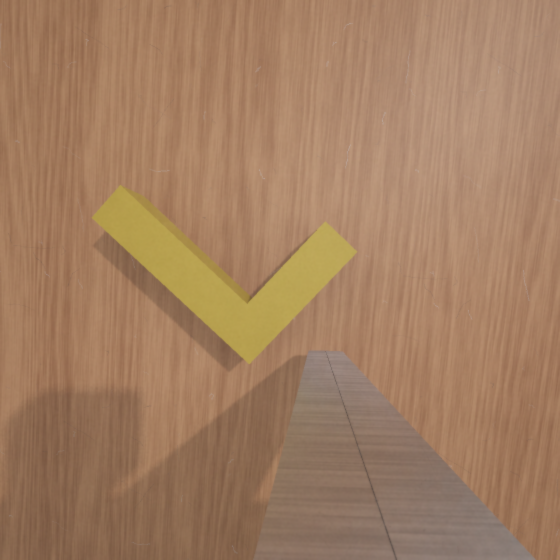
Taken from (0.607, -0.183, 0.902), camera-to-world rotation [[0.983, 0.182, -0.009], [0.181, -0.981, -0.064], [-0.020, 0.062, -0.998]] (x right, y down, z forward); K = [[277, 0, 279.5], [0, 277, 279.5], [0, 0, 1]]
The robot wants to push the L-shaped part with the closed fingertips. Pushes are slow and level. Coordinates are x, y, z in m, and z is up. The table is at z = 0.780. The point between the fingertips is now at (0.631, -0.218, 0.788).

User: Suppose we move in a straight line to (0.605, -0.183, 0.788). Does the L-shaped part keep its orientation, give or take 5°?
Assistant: No

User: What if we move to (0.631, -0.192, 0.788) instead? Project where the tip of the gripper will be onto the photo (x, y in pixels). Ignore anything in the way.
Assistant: (336, 294)

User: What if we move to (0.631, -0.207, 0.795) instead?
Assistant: (332, 333)
